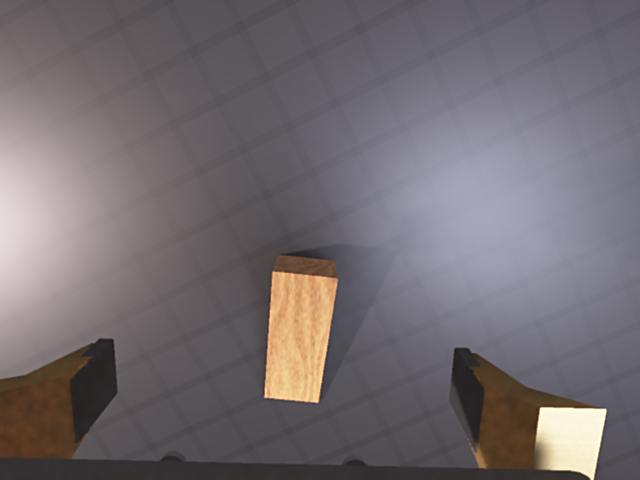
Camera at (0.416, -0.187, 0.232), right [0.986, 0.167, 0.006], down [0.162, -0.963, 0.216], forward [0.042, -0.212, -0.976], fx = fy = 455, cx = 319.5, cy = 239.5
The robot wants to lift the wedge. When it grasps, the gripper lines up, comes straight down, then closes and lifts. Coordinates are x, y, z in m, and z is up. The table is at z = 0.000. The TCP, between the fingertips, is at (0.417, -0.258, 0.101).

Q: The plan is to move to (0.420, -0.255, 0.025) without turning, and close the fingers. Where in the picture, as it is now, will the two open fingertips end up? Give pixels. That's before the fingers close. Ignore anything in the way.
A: (191, 283) and (412, 289)

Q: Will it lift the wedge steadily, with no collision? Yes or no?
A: Yes

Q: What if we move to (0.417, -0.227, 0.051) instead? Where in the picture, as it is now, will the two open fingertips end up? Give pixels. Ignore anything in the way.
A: (175, 235) and (432, 242)
